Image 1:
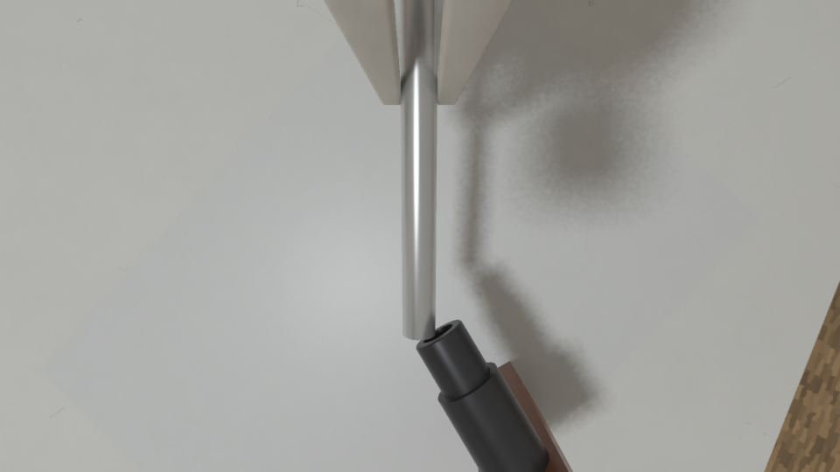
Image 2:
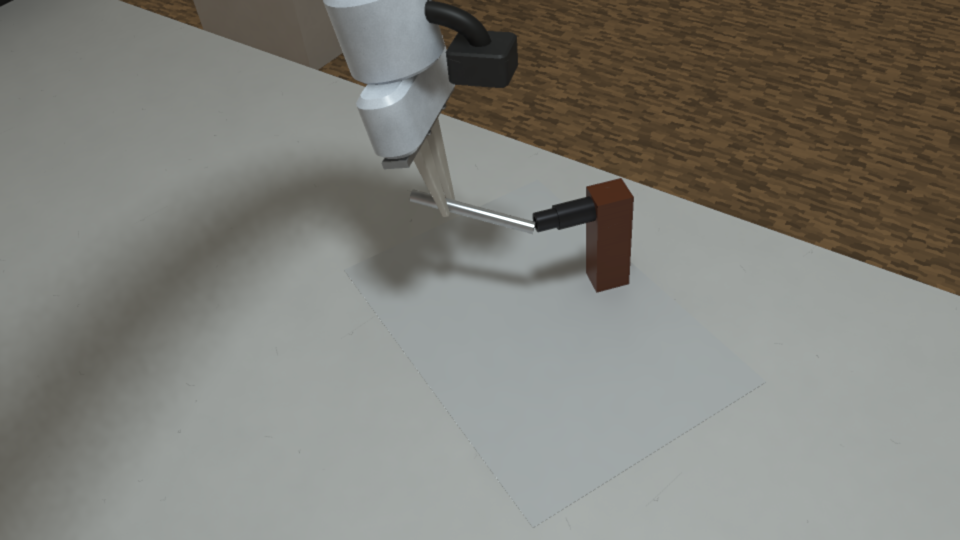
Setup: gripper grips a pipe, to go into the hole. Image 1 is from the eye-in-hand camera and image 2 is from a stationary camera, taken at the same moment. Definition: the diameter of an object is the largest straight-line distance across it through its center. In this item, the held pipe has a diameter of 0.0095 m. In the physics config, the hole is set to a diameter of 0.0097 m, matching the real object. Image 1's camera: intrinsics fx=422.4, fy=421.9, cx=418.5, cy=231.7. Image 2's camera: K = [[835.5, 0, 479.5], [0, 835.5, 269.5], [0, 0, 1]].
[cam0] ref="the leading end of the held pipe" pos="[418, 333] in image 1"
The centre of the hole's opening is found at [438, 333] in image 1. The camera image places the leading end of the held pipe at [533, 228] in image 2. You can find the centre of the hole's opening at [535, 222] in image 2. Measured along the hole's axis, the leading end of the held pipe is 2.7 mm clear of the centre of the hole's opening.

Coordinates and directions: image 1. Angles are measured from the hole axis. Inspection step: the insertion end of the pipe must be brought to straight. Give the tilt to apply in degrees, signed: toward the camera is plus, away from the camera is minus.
17.2°
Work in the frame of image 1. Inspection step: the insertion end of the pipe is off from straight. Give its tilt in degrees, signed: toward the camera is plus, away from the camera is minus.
-17.2°
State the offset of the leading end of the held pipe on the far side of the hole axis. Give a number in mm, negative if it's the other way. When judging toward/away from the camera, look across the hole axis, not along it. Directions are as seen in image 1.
1.2
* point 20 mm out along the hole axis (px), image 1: [402, 273]
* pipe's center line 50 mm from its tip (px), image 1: [418, 157]
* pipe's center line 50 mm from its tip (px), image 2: [469, 210]
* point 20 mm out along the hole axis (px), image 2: [509, 229]
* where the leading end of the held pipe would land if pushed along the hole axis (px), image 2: [537, 227]
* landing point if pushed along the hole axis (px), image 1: [423, 341]
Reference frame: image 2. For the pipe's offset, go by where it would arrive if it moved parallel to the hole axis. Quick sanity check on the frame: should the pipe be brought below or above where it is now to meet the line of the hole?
Above
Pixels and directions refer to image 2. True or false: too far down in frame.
True
